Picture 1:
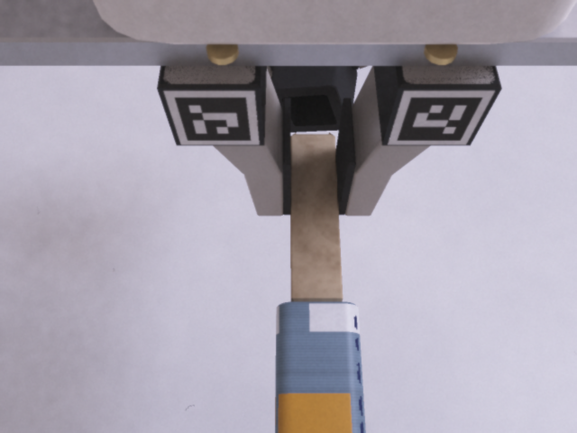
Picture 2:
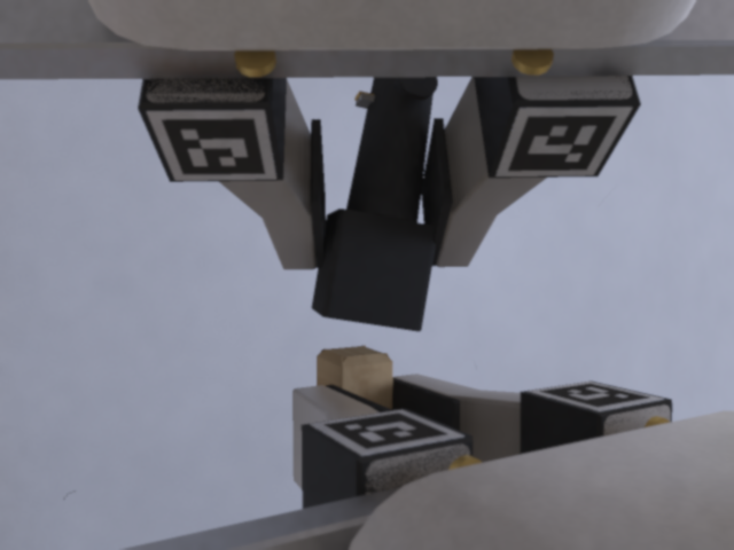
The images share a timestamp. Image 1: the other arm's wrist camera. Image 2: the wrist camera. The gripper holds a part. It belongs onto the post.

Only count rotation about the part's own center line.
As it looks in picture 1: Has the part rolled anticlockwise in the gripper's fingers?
no

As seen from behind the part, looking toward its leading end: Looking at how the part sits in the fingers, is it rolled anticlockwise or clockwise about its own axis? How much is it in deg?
anticlockwise, 9°
